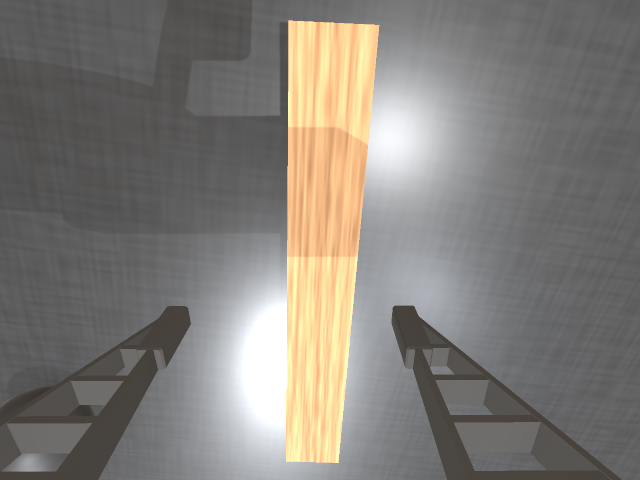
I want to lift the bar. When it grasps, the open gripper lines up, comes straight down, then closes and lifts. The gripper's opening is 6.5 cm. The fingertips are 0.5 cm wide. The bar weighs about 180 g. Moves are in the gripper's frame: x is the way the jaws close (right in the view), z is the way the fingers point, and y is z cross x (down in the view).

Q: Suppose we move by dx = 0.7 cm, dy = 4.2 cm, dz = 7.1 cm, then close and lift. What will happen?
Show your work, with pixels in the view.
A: Open fingertips: (258, 304) and (375, 303)
Their height above the table: 3.4 cm
Way in: clear.
Between the pads: nothing. They close 0.4 cm short of it.
Answer: The fingers miss it, and close on air.

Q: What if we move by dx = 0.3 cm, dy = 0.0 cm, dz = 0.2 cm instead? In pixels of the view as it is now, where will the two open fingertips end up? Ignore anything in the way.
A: (201, 311) and (400, 311)

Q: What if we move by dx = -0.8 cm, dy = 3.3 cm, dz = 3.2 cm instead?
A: (208, 334) and (354, 333)
